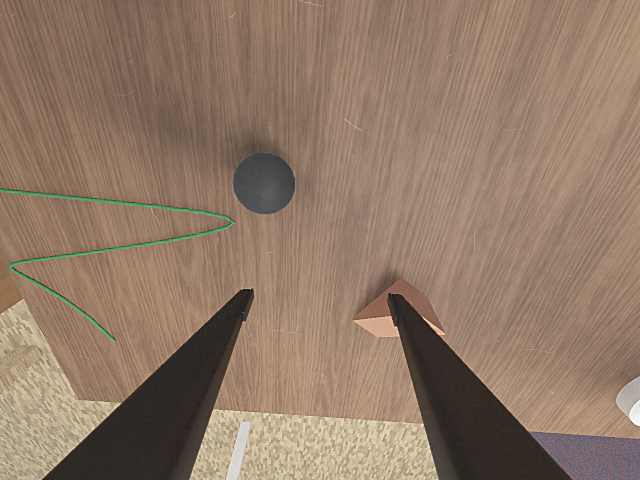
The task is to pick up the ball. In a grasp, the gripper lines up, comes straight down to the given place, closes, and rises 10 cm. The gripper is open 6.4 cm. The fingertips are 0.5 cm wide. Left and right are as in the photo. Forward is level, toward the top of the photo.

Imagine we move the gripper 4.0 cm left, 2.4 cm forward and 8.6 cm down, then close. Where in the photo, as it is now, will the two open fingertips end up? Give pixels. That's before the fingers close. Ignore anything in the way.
[223, 189] and [312, 191]

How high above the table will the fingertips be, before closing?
2.3 cm

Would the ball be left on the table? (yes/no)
no
